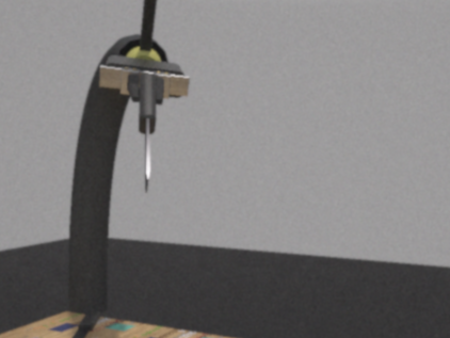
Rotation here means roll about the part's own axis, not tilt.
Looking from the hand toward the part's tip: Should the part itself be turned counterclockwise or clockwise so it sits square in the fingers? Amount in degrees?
0 degrees

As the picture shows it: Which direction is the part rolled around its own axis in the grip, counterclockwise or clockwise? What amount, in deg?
0 degrees

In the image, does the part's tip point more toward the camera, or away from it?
toward
